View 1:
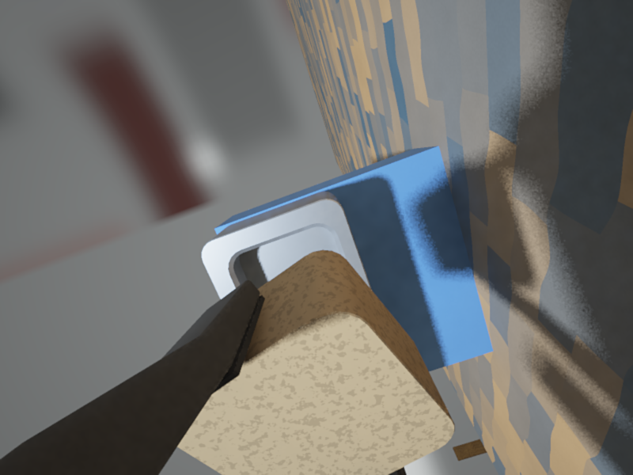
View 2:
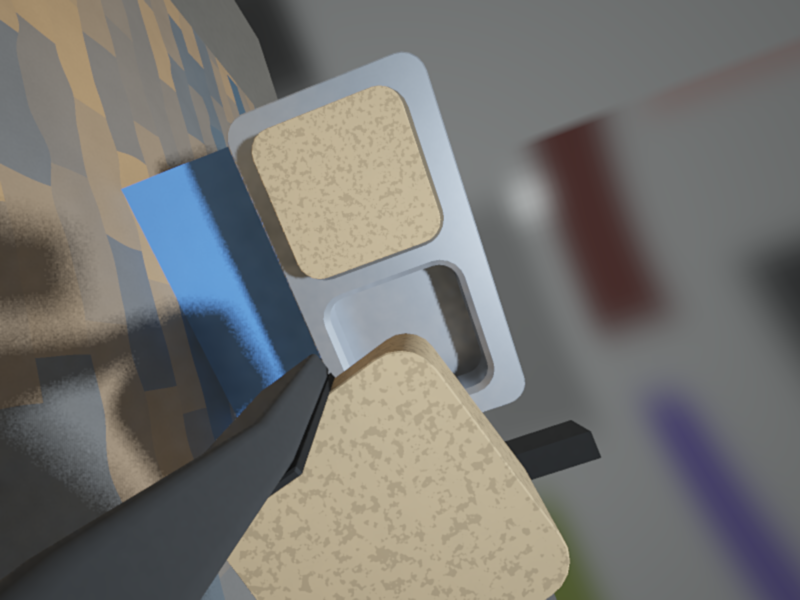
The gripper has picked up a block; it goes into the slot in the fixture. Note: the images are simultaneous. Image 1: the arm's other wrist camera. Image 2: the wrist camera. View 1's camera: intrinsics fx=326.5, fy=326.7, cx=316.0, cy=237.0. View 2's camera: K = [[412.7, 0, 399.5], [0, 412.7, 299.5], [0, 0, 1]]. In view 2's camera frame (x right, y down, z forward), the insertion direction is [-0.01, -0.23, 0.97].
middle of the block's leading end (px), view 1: (309, 349)
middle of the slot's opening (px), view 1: (296, 289)
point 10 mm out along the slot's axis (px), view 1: (295, 297)
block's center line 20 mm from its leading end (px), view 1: (314, 414)
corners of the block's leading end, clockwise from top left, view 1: (181, 342), (329, 238), (425, 355), (295, 430)
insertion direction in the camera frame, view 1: [-0.01, -0.23, 0.97]
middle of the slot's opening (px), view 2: (410, 345)
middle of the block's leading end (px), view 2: (391, 470)
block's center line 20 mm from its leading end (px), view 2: (382, 521)
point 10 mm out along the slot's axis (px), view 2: (411, 354)
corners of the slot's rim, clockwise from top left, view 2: (322, 306), (453, 259), (494, 381), (372, 422)
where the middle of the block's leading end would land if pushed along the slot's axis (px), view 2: (392, 364)
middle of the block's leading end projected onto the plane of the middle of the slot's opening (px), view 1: (310, 273)

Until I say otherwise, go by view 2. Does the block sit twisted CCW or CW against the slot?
It sits twisted 17° CCW.

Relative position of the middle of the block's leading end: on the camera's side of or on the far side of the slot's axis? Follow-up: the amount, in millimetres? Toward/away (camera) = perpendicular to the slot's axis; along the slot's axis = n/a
far side, 7.3 mm

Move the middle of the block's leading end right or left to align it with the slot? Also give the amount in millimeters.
right, 6.9 mm

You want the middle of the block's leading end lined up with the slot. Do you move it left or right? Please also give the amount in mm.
right, 6.9 mm

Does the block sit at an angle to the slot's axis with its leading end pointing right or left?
right

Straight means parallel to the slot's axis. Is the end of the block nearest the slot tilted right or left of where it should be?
right

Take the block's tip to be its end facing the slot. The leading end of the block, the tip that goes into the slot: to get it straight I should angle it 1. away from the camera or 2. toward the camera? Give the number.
2

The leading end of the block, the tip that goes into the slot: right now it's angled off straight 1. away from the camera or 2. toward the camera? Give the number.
1

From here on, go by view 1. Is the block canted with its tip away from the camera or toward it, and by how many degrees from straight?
Tip toward the camera, 11°
